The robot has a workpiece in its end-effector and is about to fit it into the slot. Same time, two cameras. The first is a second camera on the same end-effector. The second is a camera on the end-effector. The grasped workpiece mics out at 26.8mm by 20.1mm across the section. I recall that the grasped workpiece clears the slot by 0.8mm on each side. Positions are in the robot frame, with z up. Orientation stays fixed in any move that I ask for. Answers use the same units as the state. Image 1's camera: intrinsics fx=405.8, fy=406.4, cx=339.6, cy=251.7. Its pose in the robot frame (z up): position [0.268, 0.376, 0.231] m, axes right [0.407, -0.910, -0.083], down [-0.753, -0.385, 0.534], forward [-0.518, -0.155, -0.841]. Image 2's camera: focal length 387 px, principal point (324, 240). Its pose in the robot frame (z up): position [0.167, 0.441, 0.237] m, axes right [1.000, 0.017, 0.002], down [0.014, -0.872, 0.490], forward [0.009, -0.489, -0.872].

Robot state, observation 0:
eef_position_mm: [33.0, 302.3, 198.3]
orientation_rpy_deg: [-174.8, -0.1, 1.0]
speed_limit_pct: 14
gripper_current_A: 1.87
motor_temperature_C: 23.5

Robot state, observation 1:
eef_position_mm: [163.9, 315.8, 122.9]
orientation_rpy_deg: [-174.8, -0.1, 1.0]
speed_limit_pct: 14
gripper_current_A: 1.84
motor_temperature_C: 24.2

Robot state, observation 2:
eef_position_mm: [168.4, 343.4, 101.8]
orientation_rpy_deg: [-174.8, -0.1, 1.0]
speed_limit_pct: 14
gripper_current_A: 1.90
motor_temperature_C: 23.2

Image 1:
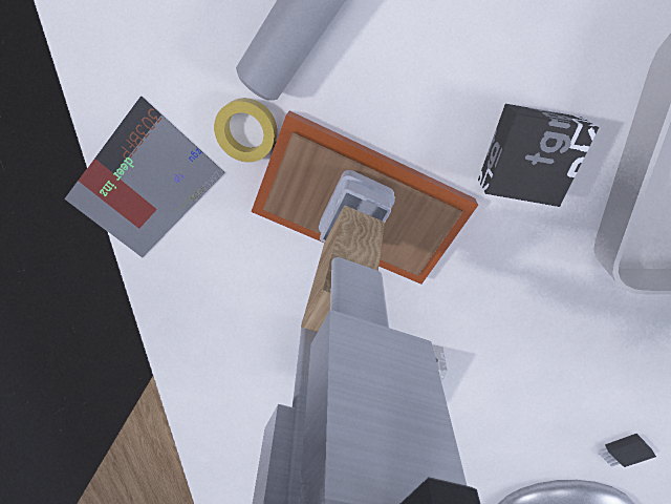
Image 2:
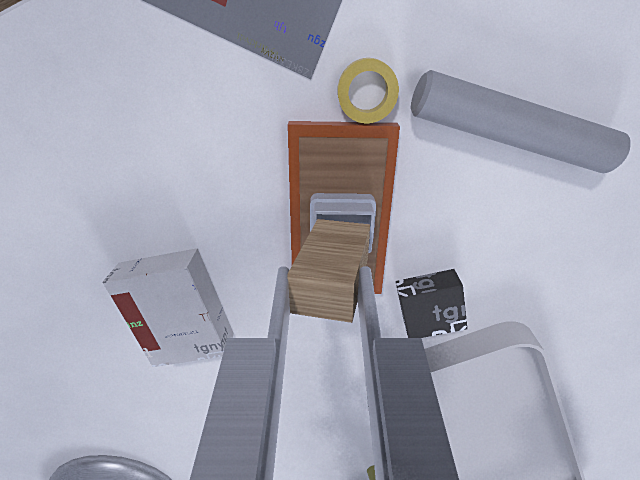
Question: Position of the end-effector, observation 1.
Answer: [163.9, 315.8, 122.9]
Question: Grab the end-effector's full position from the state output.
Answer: [168.4, 343.4, 101.8]
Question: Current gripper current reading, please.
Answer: 1.90 A
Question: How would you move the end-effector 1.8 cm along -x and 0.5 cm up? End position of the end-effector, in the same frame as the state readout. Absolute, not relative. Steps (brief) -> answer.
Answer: Now at [168.4, 343.4, 101.8]
Move by [-18.0, 0.0, 5.0]
x: 168.4 - 18.0 = 150.4
y: 343.4 + 0.0 = 343.4
z: 101.8 + 5.0 = 106.8
Answer: [150.4, 343.4, 106.8]
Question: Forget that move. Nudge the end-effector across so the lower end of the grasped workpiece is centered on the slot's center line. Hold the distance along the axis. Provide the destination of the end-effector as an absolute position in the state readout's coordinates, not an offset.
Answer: [168.8, 343.4, 101.8]
